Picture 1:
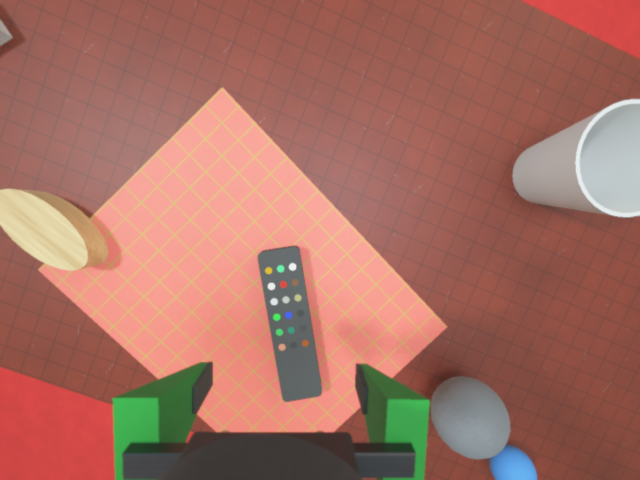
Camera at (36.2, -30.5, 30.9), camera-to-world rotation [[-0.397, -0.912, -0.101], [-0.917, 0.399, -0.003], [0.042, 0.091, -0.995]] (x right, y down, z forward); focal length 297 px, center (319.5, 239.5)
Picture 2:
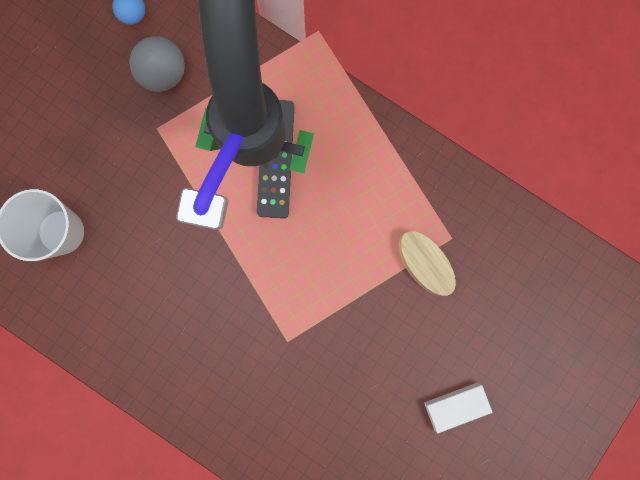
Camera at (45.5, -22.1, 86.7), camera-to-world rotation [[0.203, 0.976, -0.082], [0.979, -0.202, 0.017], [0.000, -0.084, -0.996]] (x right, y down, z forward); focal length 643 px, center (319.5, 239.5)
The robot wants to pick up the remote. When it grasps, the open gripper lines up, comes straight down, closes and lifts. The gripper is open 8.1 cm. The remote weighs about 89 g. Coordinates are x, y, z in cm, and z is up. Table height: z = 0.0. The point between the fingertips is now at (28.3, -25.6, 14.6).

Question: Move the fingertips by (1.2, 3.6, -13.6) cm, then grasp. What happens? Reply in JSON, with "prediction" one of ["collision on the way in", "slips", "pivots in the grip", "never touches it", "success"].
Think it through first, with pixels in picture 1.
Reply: Open fingertips: (217, 305) and (297, 307)
Their height above the table: 1.0 cm
Way in: a finger hits the remote at (298, 315).
Answer: {"prediction": "collision on the way in"}

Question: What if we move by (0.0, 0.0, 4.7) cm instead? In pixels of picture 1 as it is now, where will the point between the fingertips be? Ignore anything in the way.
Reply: (276, 434)

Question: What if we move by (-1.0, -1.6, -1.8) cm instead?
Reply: (315, 361)
